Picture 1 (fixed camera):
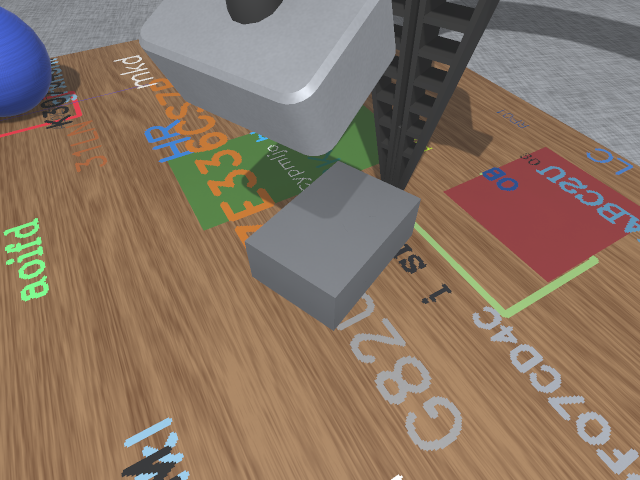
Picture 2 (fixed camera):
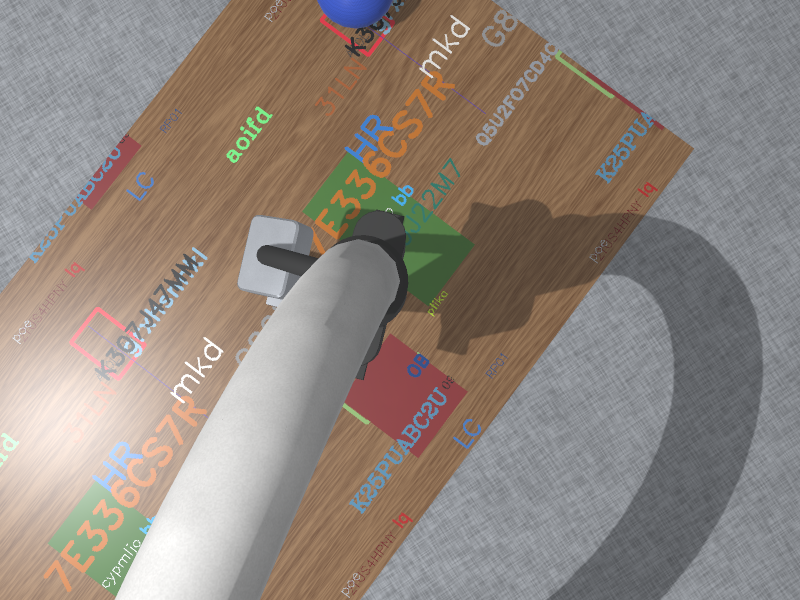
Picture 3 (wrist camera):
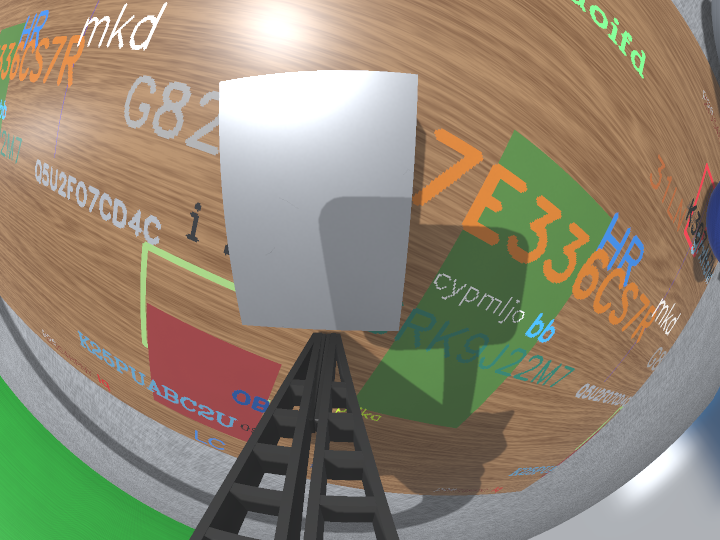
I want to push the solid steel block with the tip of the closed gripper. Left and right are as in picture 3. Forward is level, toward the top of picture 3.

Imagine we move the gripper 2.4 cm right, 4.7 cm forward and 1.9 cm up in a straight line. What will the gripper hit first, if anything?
The solid steel block
